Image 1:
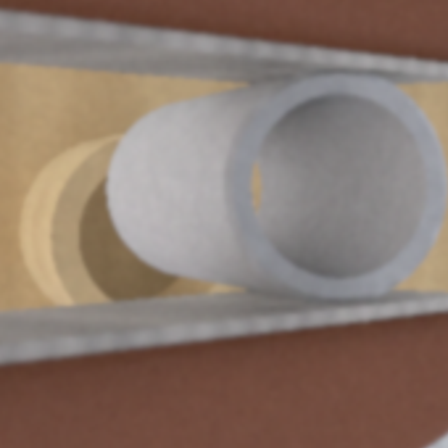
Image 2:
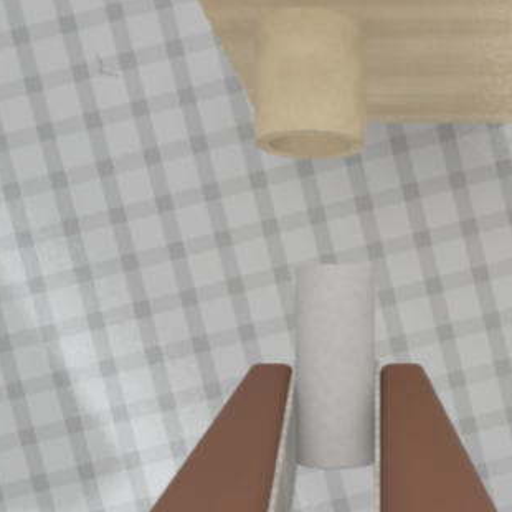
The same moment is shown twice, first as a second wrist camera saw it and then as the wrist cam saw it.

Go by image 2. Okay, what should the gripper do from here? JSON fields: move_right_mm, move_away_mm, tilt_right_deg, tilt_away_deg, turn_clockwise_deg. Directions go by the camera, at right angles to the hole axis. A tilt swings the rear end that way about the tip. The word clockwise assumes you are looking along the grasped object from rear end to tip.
{"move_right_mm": -3.1, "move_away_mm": 1.6, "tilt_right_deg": 0, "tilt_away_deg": 0, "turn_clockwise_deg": 0}
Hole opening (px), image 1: (157, 235)
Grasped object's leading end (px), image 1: (195, 188)
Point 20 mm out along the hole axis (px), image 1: (237, 246)
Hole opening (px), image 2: (310, 145)
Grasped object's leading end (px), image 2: (334, 268)
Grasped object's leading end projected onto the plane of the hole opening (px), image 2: (334, 142)
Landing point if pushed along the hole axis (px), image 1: (137, 188)
